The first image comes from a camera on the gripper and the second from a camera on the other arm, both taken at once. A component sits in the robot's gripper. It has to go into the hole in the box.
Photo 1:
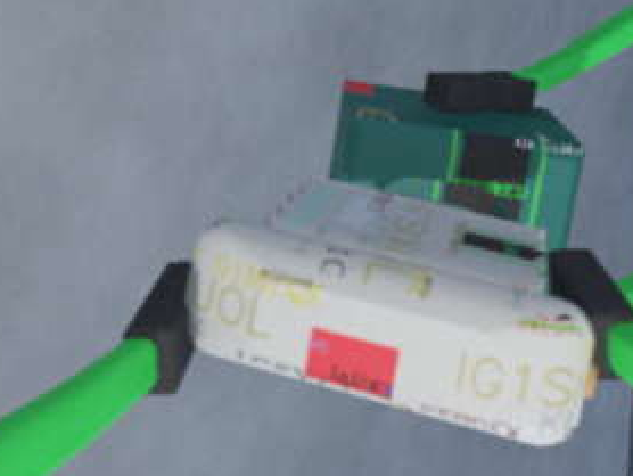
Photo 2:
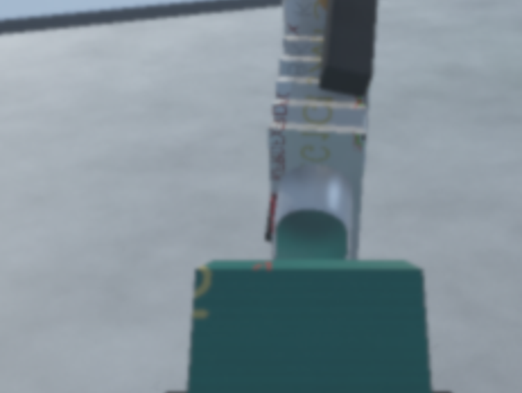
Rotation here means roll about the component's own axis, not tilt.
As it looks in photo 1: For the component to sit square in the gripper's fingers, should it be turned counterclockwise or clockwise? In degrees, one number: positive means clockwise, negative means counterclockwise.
-12
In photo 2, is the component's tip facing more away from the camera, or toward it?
Toward
